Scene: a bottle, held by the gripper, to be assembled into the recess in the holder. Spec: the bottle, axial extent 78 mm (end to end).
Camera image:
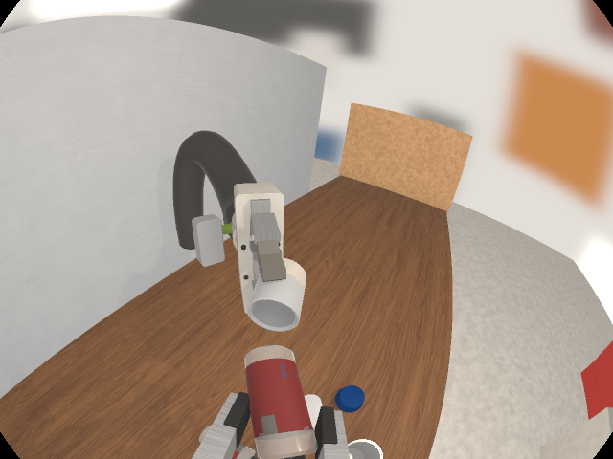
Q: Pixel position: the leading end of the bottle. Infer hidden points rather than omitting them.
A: [268, 355]
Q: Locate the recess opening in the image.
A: [272, 316]
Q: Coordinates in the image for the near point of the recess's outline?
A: [275, 303]
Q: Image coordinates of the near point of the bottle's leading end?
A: [271, 345]
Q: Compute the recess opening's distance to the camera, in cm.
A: 16.7 cm
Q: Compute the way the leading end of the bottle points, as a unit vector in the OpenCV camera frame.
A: [-0.23, -0.53, 0.81]
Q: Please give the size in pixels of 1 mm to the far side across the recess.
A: 0.8
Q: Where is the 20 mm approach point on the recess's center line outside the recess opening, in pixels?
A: [266, 339]
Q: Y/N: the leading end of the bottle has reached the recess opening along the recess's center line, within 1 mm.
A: No
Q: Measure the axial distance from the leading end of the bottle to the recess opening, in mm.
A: 31.2
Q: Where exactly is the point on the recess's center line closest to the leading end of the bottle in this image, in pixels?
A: [262, 353]
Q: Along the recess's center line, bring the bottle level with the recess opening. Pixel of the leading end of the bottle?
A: [278, 317]
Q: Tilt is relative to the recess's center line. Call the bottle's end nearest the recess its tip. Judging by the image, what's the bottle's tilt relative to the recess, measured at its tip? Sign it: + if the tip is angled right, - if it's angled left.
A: -20°
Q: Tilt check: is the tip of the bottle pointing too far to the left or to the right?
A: left
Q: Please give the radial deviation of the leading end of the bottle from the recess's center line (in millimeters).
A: 4.3
